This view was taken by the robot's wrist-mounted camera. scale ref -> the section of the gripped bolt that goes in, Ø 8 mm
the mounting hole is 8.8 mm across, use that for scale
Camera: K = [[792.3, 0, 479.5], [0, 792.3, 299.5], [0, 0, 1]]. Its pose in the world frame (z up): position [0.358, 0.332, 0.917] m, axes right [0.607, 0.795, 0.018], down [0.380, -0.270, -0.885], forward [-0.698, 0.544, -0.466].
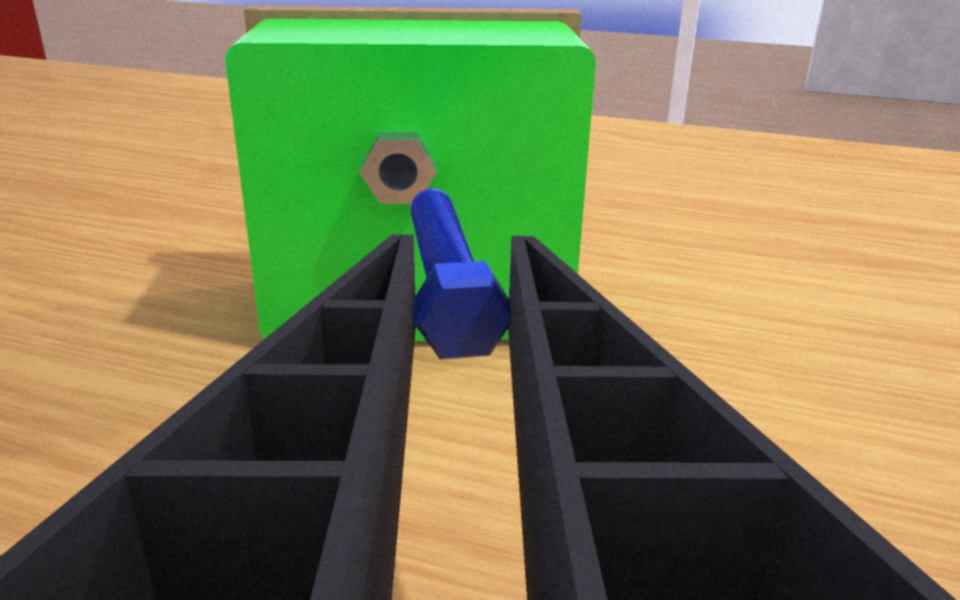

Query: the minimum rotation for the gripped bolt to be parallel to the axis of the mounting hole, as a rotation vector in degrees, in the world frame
[0, 0, -6]
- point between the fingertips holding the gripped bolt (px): (462, 281)
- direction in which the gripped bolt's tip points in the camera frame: [-0.17, -0.47, 0.87]
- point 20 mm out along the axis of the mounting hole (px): (394, 204)
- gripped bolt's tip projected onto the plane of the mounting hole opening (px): (430, 151)
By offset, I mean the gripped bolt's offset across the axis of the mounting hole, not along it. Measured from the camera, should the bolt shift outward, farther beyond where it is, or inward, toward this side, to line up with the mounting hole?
Outward
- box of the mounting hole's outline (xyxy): [378, 153, 417, 190]
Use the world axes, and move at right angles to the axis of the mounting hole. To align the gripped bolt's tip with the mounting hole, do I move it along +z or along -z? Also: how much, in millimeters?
-z, 5 mm
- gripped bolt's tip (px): (431, 207)
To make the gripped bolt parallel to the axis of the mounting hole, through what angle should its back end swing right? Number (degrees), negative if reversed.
-6
